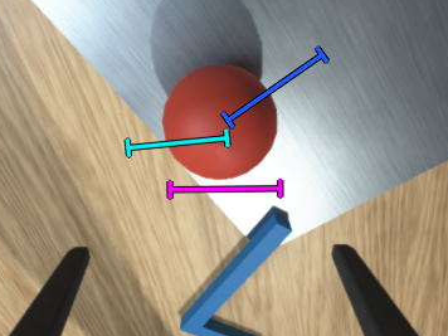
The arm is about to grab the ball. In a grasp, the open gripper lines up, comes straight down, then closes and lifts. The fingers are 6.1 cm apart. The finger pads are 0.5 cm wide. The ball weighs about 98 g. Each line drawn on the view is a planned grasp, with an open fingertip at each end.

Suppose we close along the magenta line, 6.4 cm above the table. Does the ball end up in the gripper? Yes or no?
No
